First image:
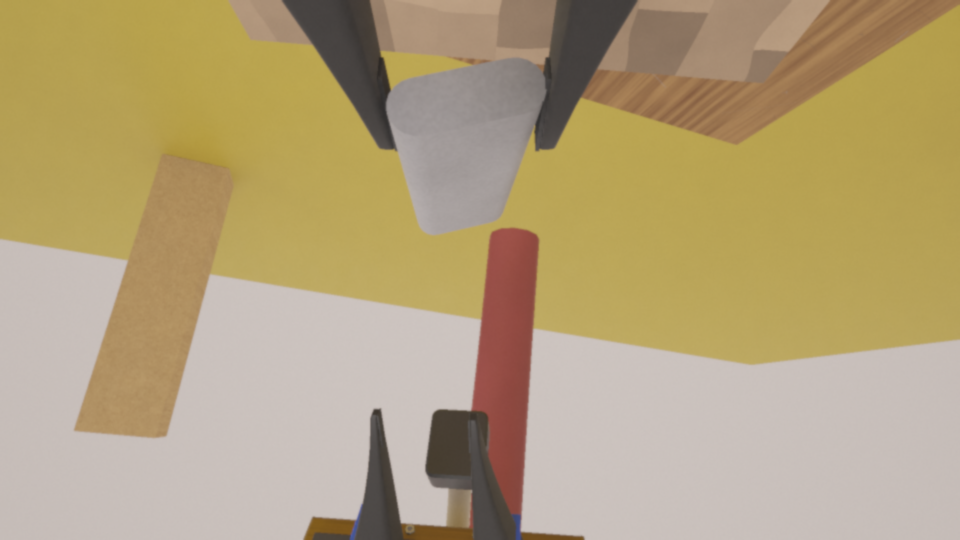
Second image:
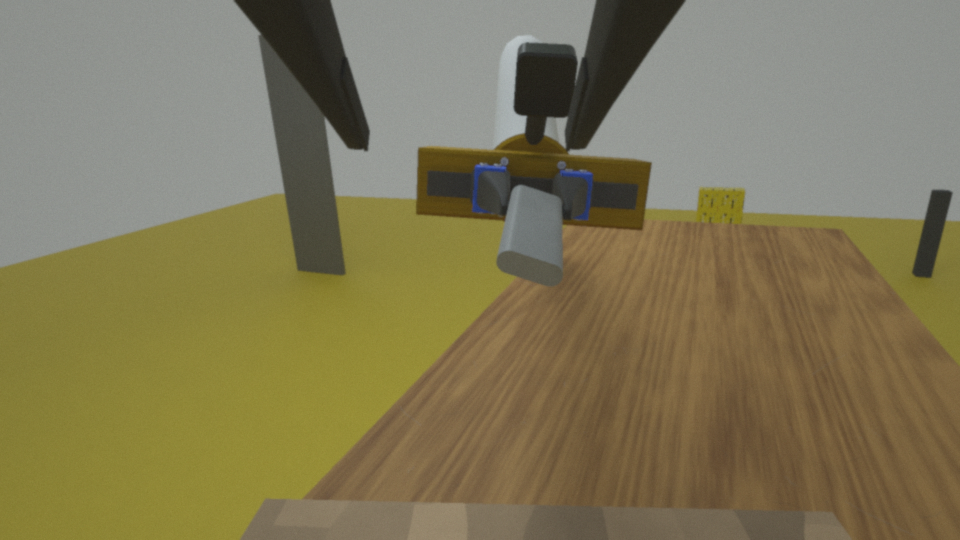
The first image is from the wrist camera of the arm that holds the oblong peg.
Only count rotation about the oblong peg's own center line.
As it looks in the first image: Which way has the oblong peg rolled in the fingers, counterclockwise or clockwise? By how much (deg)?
14° counterclockwise
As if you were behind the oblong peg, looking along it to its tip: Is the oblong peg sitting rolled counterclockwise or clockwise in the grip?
Counterclockwise
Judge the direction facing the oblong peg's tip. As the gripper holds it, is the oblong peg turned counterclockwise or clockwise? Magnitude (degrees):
14° clockwise
